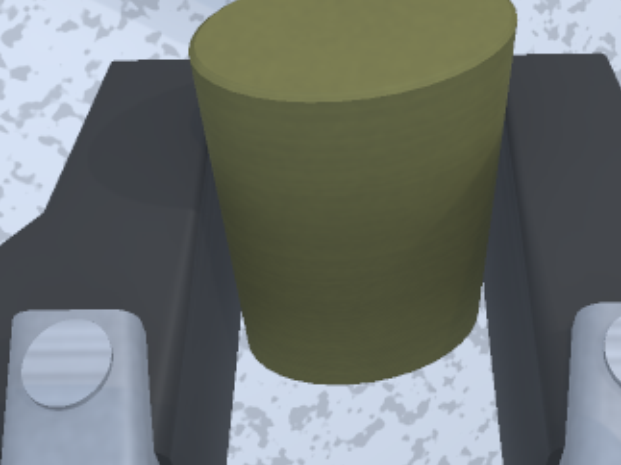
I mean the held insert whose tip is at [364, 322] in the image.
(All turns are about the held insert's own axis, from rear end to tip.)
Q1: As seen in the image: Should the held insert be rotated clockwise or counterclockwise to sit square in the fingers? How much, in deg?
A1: 8.9° clockwise
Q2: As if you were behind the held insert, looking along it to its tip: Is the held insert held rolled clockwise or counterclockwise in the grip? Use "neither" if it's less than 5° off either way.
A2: Counterclockwise
